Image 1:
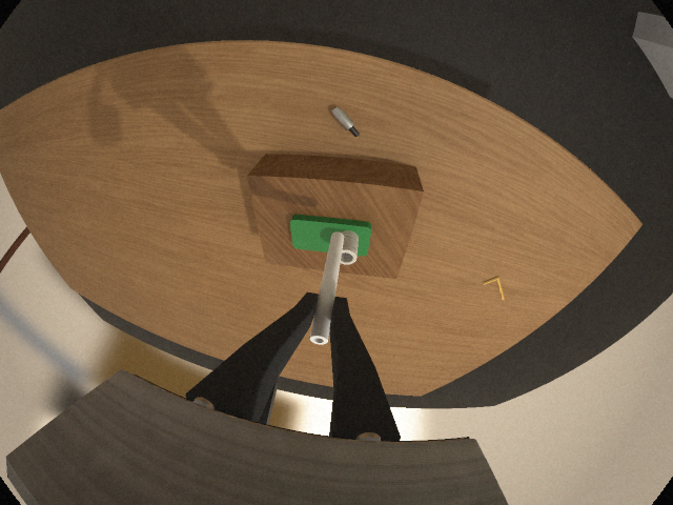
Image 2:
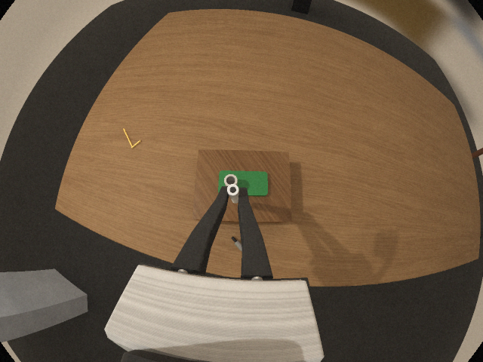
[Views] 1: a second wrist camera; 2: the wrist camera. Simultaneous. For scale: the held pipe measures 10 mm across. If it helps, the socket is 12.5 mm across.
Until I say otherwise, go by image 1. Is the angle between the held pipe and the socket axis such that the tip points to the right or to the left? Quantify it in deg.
0°
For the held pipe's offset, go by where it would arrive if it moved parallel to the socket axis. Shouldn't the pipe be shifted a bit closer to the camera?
No
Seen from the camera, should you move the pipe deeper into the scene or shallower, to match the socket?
Deeper
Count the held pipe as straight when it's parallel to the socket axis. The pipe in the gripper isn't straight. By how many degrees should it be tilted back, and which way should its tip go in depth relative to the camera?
4°, tip toward the camera
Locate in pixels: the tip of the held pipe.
(337, 236)
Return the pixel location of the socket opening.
(346, 257)
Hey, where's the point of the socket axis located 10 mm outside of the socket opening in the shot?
(344, 266)
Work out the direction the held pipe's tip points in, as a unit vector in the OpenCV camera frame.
[0.12, -0.66, 0.74]
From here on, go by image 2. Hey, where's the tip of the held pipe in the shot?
(235, 199)
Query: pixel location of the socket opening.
(230, 180)
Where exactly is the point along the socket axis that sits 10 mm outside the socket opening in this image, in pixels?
(230, 178)
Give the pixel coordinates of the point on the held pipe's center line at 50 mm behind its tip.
(234, 195)
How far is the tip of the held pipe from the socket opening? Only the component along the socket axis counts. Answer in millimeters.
5 mm
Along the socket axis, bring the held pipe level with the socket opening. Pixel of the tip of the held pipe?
(235, 200)
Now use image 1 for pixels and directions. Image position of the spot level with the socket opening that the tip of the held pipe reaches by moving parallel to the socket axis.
(338, 232)
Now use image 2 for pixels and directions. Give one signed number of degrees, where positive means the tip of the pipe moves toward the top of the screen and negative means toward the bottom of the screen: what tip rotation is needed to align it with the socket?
-4
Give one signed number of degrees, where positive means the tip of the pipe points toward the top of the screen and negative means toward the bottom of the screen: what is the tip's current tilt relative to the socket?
4
